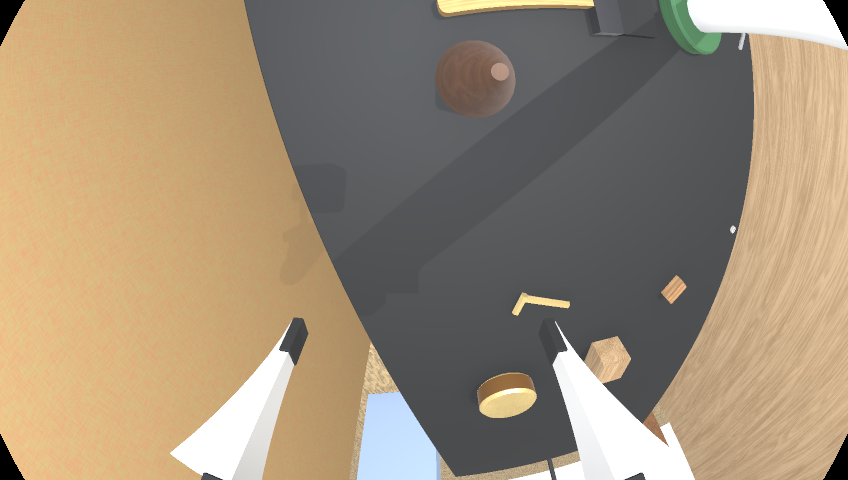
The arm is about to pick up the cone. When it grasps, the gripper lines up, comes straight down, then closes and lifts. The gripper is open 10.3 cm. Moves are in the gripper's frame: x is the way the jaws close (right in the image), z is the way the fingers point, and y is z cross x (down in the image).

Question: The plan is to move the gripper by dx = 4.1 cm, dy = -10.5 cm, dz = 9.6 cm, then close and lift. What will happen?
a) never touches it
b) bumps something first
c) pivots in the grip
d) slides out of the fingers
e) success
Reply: e
